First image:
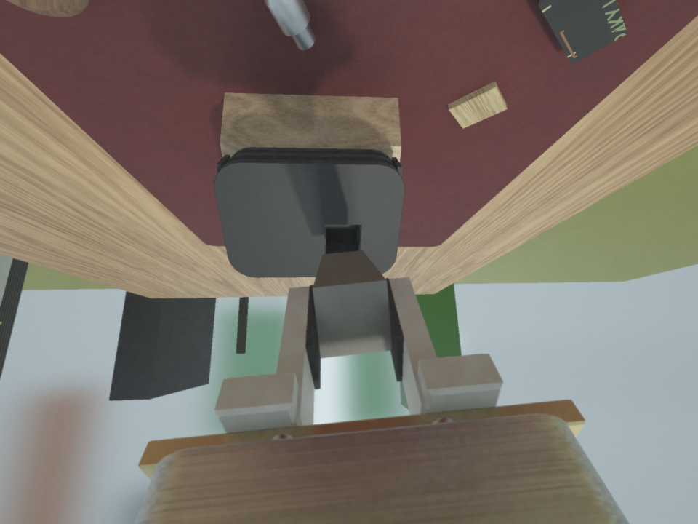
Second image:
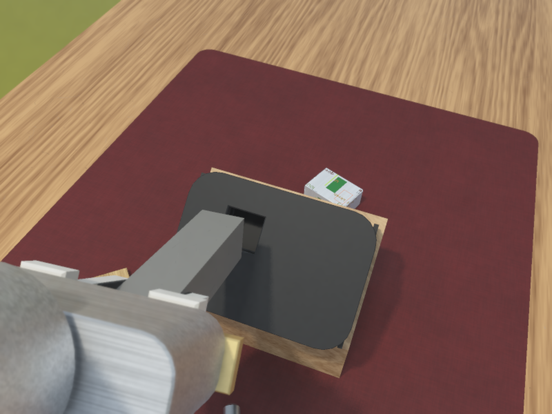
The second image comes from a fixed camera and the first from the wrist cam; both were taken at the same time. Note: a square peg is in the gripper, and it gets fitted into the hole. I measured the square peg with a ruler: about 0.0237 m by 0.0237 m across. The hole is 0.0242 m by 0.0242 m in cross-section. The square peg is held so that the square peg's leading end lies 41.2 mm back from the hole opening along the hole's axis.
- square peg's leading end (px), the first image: (344, 272)
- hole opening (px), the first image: (342, 240)
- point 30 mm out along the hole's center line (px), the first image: (344, 264)
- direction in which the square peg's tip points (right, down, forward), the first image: [-0.05, -0.14, 0.99]
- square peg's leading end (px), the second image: (221, 233)
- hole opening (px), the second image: (241, 230)
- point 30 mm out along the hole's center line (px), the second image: (227, 230)
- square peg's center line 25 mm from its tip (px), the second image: (203, 254)
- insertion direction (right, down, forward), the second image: [0.18, 0.05, 0.98]
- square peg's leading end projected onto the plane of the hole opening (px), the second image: (240, 233)
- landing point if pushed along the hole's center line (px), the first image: (342, 238)
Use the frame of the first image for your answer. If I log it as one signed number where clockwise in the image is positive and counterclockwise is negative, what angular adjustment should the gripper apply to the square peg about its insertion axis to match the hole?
6°
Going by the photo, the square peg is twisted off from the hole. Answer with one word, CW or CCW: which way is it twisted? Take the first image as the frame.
CCW
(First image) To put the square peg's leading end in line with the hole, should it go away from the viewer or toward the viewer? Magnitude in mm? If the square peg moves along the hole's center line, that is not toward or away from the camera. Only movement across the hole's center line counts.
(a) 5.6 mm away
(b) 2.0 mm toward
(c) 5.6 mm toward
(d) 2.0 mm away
d
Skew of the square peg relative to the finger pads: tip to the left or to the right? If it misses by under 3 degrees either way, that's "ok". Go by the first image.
ok
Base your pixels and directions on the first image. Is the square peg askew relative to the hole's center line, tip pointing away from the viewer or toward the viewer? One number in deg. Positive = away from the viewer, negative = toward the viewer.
25
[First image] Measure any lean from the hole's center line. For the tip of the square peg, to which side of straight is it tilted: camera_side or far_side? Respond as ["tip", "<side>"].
["tip", "far_side"]
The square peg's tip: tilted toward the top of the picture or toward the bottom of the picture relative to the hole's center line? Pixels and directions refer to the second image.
up
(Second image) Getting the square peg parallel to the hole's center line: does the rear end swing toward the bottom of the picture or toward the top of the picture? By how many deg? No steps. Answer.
24 degrees up
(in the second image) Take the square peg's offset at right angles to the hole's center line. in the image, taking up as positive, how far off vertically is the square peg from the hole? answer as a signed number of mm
-2.0 mm
